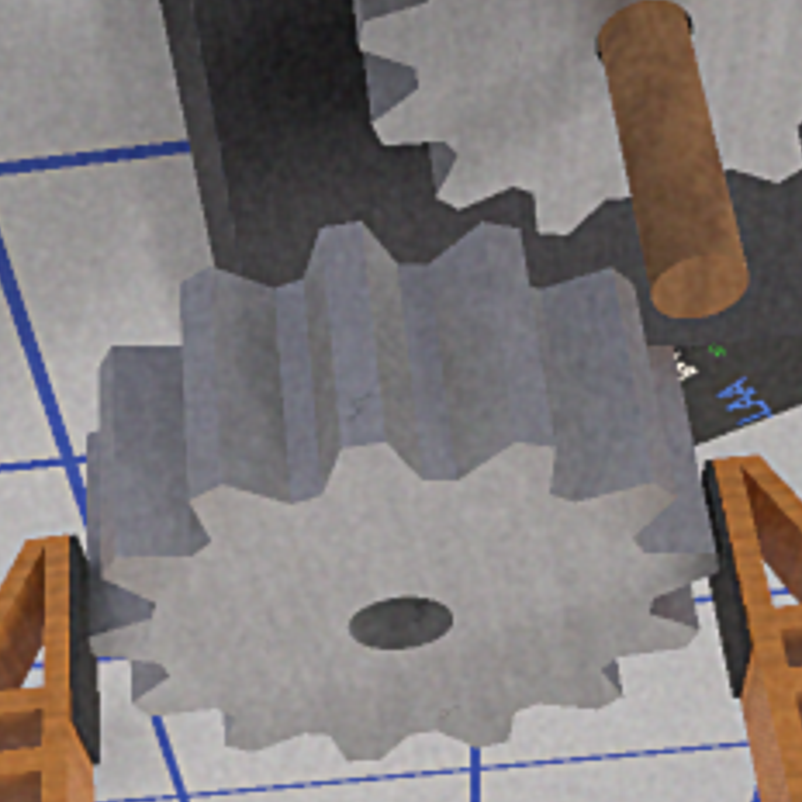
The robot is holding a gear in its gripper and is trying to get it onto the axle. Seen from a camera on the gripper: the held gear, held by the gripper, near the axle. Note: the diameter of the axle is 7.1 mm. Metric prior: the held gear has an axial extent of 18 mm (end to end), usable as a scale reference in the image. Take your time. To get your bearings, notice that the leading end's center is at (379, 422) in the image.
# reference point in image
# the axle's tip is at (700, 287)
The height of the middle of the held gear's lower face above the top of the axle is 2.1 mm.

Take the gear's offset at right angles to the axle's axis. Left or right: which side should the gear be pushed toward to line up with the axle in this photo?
right

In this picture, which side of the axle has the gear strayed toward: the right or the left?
It has strayed toward the left.

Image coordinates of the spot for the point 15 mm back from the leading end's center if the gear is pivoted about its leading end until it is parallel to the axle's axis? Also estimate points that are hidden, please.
(396, 584)

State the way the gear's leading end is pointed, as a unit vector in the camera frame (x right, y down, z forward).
[-0.05, -0.87, 0.49]

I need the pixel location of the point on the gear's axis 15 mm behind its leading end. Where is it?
(396, 584)

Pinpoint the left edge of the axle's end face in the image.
(651, 296)

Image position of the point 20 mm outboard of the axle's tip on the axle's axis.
(750, 512)

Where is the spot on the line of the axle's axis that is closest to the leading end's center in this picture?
(705, 309)

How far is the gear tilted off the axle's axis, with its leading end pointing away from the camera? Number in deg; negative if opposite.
0

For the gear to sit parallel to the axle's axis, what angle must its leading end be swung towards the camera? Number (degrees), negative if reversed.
0

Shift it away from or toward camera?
Toward
